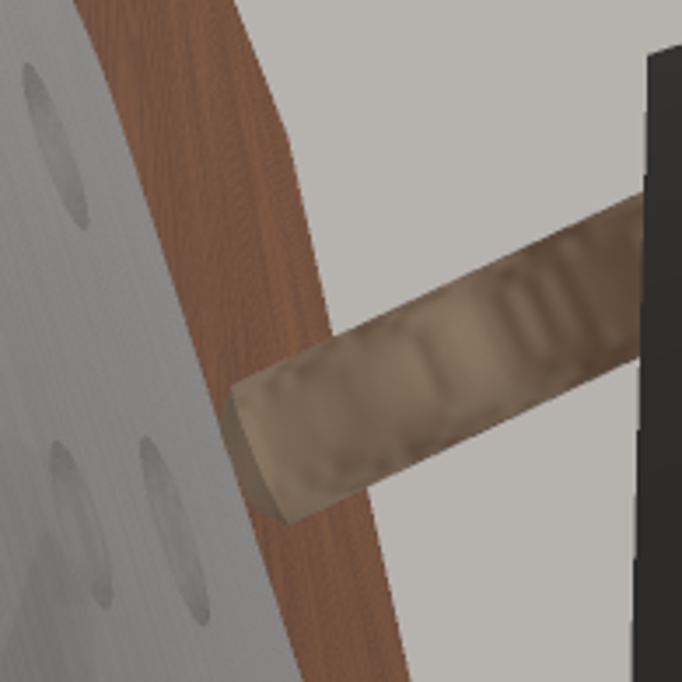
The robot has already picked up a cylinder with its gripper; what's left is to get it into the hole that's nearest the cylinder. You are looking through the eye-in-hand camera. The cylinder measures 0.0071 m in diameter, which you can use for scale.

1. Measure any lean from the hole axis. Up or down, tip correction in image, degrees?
Up 4°
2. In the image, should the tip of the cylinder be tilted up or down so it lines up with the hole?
up
